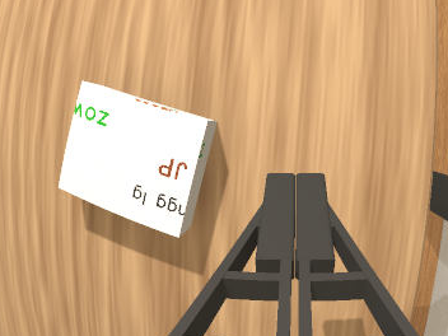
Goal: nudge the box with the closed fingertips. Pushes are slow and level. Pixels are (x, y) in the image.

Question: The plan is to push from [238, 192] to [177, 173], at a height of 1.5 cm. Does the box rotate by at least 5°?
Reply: No.
